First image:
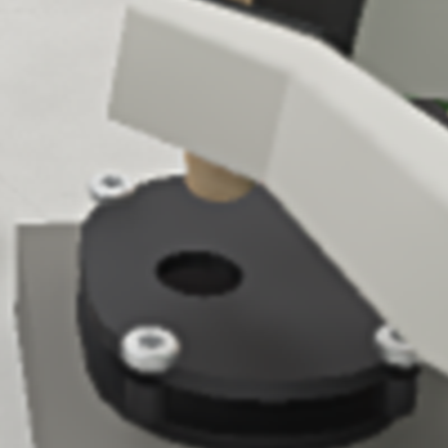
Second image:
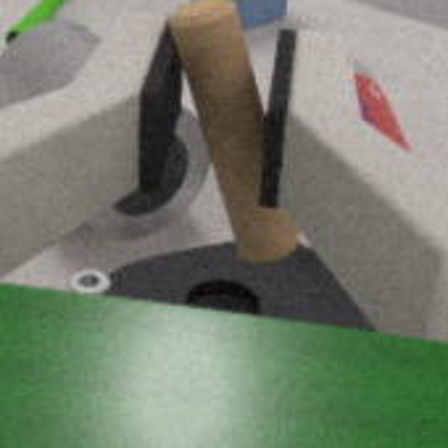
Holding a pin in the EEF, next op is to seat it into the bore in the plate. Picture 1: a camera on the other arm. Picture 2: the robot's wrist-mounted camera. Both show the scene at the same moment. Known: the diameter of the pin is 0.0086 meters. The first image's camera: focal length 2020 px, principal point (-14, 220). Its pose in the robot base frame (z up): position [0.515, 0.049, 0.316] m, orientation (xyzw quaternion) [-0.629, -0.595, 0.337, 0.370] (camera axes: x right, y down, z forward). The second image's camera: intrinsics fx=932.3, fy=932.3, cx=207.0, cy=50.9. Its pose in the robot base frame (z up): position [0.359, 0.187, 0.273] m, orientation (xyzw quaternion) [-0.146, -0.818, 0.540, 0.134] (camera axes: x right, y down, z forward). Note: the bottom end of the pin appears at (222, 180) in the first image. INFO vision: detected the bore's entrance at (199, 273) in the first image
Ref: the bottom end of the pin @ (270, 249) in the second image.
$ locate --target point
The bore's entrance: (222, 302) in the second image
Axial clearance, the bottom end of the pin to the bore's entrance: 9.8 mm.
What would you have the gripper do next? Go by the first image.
Swing the pin's top 6° to the right and 18° away from the viewer, pivoting on its tip. Move the pin 2 mm to the left and 6 mm toward the viewer. Then guide it straight in.

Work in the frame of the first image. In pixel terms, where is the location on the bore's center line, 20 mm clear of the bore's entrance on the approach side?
(210, 124)

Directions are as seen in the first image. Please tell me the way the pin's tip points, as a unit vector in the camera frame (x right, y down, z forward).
[0.12, 0.68, 0.73]

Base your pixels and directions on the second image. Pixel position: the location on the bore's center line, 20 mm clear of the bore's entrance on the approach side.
(232, 180)

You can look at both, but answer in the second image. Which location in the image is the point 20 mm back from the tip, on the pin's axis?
(233, 121)

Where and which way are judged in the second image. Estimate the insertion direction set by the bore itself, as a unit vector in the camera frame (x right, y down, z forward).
[-0.06, 0.92, 0.38]

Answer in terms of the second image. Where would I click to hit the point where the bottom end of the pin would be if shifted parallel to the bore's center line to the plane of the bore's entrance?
(264, 307)

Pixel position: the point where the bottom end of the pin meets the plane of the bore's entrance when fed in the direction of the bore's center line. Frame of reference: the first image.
(216, 250)
